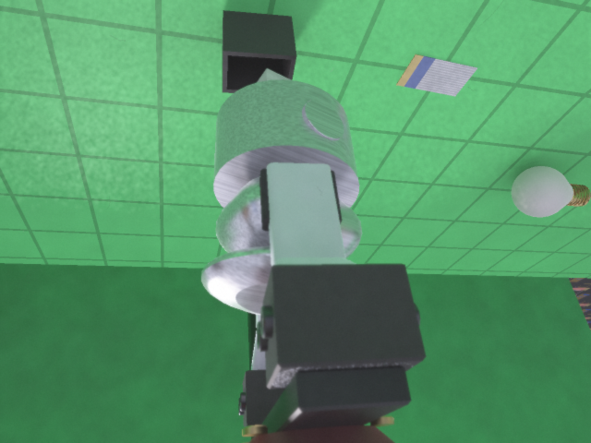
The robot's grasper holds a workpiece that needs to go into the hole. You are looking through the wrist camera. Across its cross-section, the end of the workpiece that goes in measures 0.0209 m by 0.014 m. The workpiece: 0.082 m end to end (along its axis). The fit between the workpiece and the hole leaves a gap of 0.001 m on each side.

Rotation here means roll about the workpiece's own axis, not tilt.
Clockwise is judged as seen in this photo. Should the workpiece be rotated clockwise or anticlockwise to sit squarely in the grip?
anticlockwise
